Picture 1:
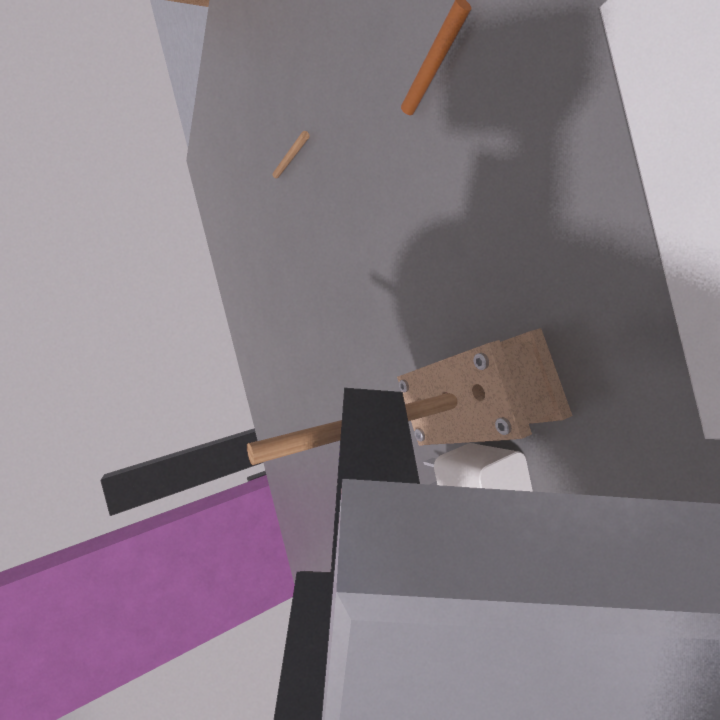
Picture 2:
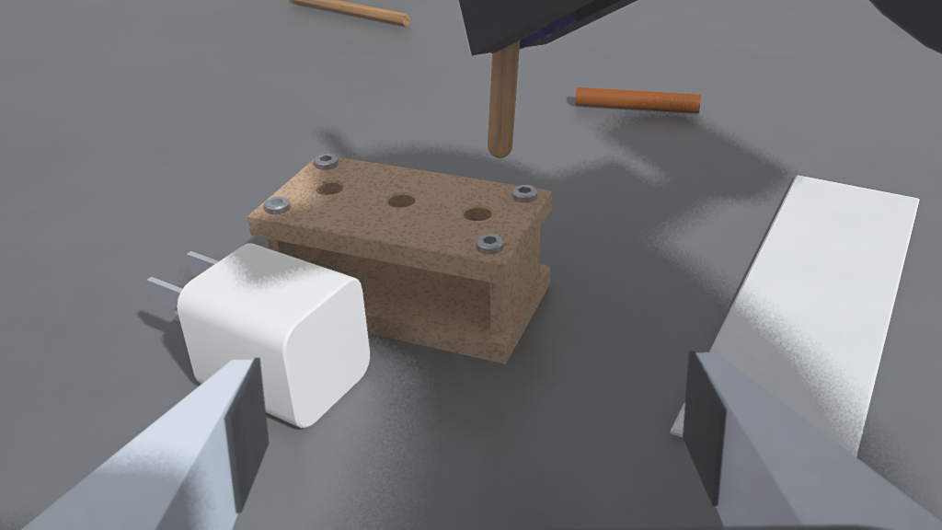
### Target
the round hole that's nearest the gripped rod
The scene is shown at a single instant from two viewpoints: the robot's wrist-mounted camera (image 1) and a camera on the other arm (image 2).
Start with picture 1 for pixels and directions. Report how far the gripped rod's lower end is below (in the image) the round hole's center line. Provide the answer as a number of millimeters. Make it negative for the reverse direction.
0
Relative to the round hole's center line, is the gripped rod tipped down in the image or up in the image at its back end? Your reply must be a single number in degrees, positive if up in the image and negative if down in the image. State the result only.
4
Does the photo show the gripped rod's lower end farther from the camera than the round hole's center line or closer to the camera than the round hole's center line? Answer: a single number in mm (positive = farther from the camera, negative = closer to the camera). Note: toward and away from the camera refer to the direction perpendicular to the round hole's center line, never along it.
-6
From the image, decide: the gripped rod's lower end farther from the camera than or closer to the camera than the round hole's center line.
Closer
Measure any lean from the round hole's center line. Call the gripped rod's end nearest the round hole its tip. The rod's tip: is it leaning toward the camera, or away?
away
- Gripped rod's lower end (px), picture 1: [455, 399]
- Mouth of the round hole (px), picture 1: [477, 392]
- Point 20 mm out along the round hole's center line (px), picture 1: [437, 407]
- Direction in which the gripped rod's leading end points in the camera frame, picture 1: [0.86, -0.15, 0.49]
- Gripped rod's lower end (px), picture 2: [499, 156]
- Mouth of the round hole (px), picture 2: [477, 212]
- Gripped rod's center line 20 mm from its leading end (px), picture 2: [504, 74]
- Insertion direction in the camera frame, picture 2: [0.03, 0.83, 0.55]
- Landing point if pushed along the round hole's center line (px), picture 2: [500, 214]
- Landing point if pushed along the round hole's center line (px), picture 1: [486, 388]
